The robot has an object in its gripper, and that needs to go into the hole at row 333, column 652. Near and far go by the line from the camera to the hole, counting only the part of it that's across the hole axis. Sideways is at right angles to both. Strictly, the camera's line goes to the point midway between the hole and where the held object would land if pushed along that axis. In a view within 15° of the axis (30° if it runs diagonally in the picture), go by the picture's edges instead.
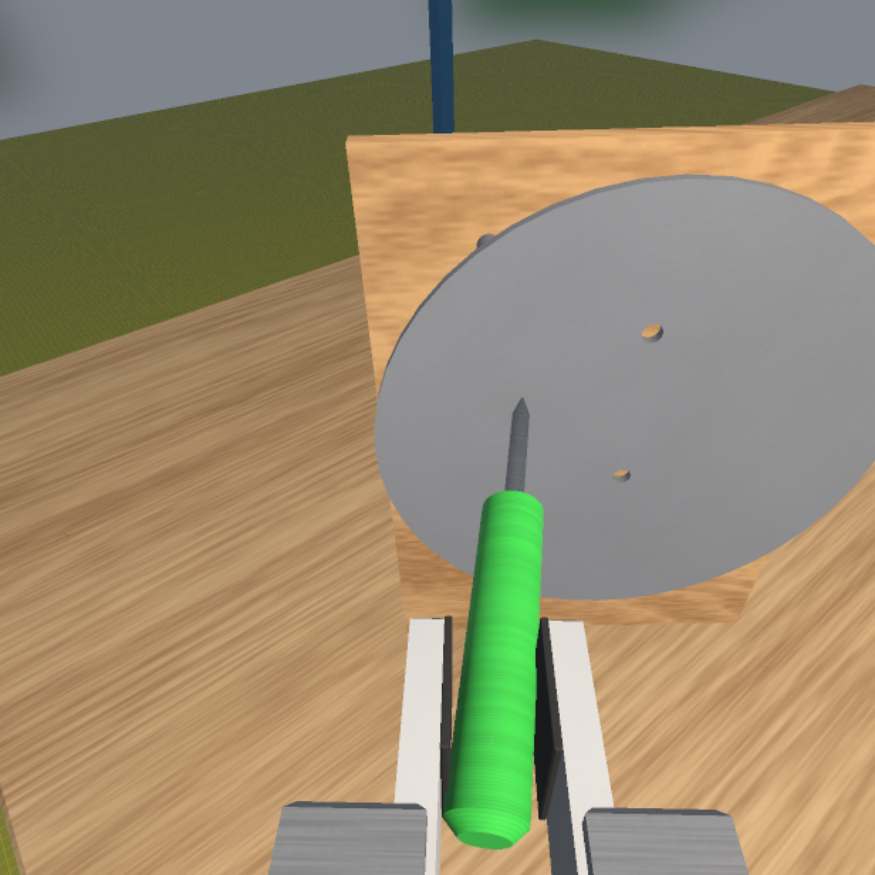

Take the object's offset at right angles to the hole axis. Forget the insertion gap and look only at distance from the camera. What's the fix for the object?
Move it toward the camera.
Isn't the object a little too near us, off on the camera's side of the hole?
No
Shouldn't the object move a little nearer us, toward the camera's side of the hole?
Yes
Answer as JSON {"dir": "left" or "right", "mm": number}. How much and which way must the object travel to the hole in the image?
{"dir": "right", "mm": 27.9}
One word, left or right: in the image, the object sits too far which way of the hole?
left
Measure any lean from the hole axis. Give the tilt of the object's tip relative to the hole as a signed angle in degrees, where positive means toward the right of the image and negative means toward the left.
+9°
